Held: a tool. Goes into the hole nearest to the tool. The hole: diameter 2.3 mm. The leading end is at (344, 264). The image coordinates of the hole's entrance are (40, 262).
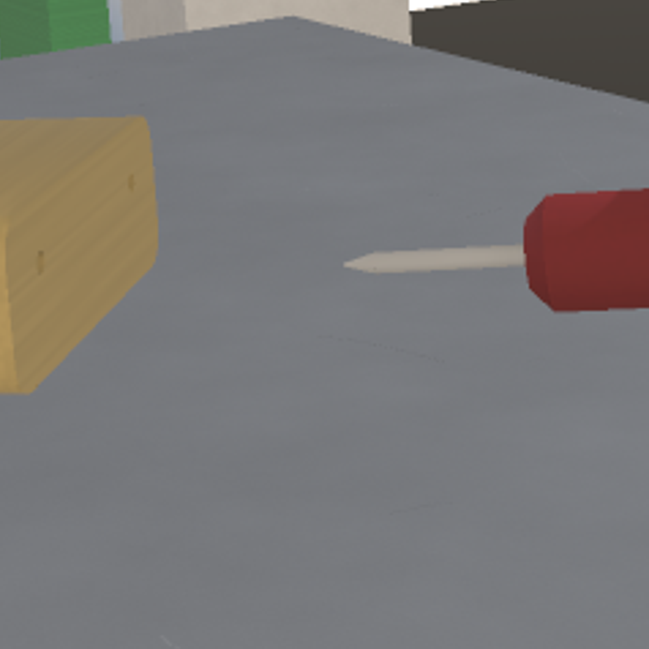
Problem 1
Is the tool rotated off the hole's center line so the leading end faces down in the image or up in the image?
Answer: Down
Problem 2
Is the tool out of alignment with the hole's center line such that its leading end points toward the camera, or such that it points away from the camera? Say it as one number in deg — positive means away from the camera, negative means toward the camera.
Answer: 1
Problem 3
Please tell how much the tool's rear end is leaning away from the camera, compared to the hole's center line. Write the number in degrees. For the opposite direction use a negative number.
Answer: -1
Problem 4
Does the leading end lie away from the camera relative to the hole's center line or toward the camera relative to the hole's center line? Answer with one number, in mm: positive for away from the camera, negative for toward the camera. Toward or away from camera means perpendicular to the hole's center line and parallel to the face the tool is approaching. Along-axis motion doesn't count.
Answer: 0.9
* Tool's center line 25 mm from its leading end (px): (617, 249)
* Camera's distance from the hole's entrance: 21.3 cm
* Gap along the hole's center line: 29.3 mm
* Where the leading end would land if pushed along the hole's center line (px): (43, 267)
